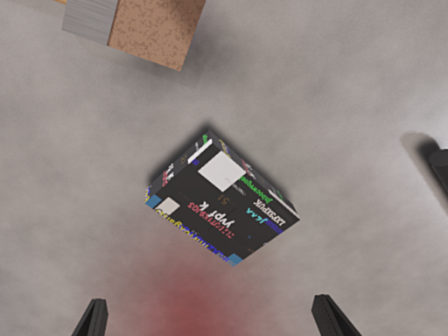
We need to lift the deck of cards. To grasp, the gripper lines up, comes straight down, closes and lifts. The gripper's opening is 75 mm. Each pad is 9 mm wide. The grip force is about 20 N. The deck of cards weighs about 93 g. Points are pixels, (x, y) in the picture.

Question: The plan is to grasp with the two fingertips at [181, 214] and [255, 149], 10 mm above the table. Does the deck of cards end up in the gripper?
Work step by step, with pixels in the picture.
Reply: Way in: a finger hits the deck of cards at [184, 225].
Answer: No
